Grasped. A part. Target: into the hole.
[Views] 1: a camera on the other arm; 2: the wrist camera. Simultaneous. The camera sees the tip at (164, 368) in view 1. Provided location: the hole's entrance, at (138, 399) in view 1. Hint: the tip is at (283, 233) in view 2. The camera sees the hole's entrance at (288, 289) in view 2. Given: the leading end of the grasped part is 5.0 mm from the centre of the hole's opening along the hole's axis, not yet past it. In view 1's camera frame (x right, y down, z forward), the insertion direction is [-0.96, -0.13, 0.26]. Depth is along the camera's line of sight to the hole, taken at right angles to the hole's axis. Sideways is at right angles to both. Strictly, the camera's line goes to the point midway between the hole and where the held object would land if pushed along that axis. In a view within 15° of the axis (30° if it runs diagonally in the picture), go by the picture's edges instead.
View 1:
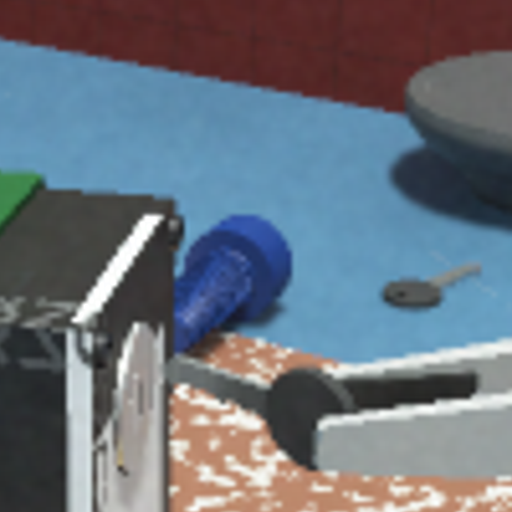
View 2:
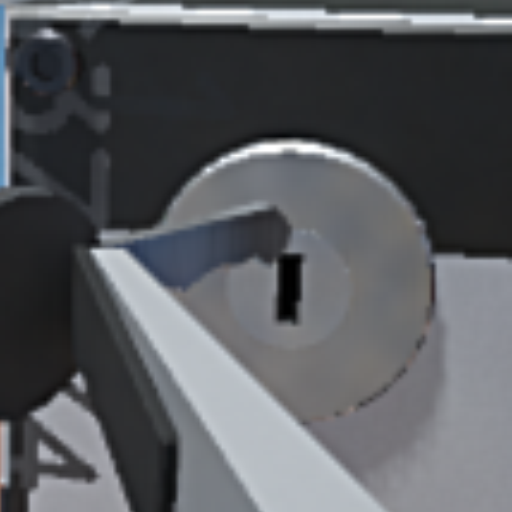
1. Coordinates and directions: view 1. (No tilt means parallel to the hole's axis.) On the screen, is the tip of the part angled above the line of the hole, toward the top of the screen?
Yes

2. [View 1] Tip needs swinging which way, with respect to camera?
Toward the camera.

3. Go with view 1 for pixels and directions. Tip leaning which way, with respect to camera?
Away from the camera.

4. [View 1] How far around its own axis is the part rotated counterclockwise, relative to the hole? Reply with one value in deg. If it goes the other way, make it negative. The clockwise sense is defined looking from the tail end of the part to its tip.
0

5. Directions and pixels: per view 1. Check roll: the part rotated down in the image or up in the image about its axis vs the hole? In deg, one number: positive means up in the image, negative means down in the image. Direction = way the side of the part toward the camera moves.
0

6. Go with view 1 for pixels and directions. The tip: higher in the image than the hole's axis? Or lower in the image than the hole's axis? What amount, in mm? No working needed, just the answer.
higher, 6.5 mm

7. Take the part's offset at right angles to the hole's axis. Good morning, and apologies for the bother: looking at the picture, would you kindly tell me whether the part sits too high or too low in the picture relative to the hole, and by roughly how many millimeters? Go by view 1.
Too high, by 6.5 mm

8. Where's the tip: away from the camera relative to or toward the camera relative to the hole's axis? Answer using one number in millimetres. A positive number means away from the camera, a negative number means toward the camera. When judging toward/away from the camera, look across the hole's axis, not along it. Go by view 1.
-3.4
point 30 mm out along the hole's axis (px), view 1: (292, 415)
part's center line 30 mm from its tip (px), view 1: (287, 410)
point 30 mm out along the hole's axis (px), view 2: (235, 402)
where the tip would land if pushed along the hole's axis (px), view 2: (290, 219)
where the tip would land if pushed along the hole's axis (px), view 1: (138, 365)
